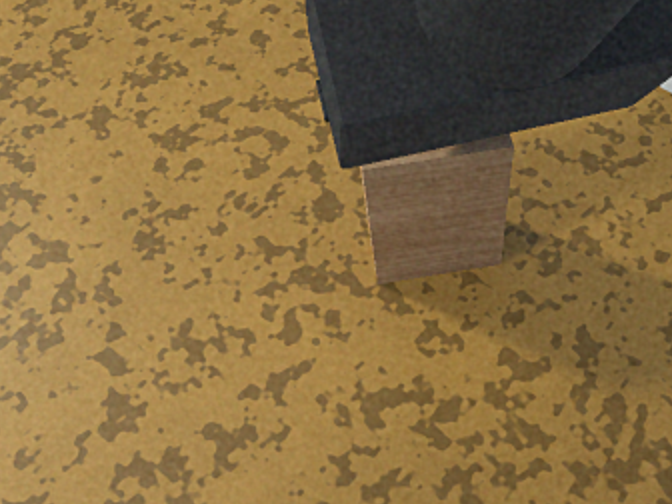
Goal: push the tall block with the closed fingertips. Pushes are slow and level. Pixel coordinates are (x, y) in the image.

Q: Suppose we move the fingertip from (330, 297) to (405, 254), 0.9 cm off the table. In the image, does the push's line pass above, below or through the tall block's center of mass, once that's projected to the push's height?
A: Through it

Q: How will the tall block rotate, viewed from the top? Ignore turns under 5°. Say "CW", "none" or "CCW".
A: none
